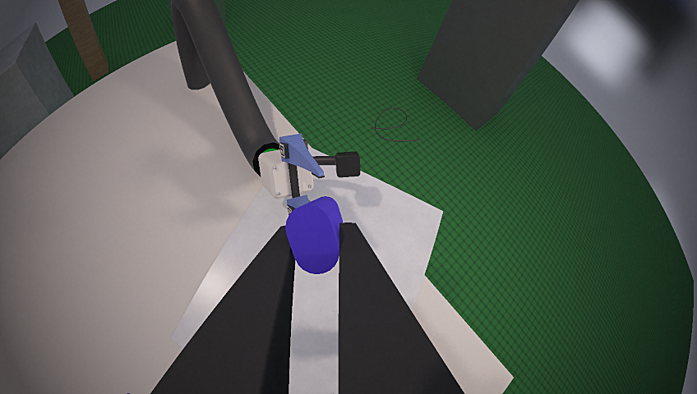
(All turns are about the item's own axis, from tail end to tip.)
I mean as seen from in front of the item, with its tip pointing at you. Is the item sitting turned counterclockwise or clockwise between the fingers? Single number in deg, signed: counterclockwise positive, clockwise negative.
-14.1

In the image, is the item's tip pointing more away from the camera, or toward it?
Away
